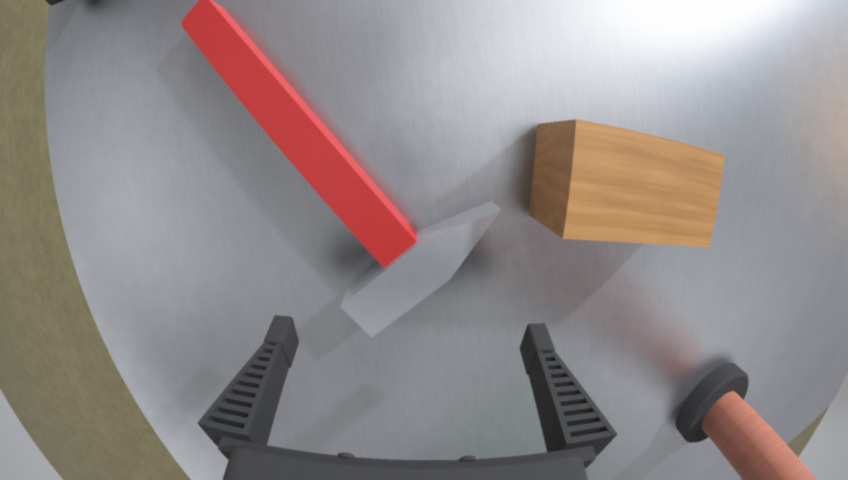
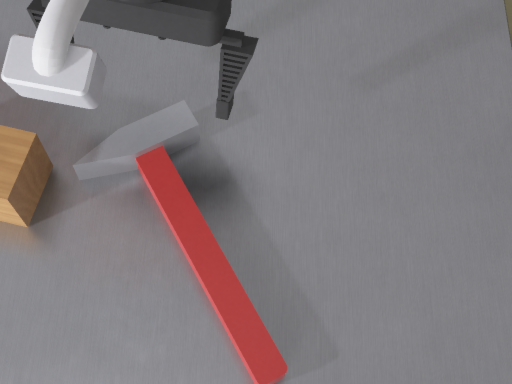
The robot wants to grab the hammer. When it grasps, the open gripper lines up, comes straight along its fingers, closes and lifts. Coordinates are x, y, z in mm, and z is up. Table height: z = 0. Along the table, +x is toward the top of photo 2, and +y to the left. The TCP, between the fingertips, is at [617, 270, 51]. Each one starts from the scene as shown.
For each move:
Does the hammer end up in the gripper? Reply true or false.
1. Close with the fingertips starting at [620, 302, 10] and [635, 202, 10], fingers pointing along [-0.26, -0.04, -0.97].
false
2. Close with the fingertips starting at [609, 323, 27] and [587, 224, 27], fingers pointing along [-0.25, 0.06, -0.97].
false
